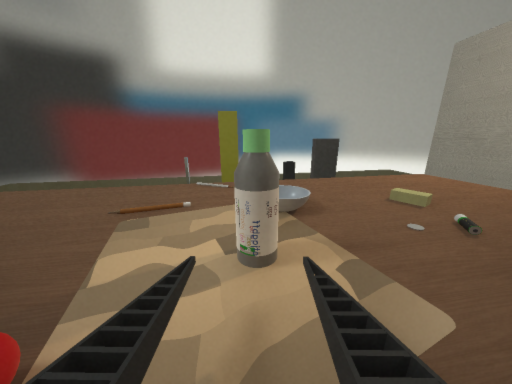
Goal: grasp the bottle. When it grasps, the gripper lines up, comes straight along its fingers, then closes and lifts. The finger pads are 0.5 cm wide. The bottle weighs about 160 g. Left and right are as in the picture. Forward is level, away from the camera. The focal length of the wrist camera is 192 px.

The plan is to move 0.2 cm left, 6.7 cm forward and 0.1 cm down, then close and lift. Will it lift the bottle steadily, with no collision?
No.

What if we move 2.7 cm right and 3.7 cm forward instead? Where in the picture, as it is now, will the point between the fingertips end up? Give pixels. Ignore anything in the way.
(279, 234)

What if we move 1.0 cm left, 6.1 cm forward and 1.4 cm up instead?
(240, 211)
